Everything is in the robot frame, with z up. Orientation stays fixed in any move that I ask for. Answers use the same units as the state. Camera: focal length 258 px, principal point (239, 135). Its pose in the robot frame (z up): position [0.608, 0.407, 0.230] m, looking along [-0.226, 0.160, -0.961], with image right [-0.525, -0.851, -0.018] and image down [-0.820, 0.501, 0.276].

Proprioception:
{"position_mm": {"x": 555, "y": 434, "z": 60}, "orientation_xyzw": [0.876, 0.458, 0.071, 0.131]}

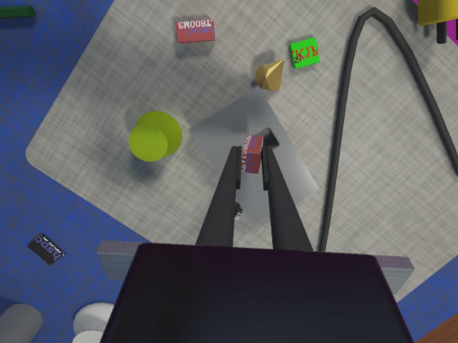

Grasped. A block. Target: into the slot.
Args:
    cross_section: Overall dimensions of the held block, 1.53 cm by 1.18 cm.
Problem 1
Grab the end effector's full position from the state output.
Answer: {"x": 555, "y": 434, "z": 60}
